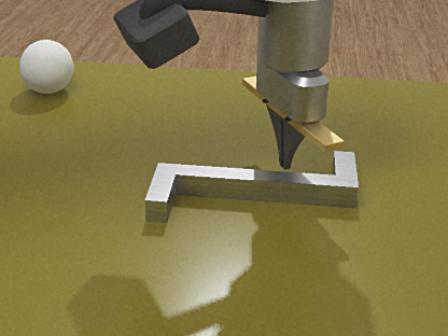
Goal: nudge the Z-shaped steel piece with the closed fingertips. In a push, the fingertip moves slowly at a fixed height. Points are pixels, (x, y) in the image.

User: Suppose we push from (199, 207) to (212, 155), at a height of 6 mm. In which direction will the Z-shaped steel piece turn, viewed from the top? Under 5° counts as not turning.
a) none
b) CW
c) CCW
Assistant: b
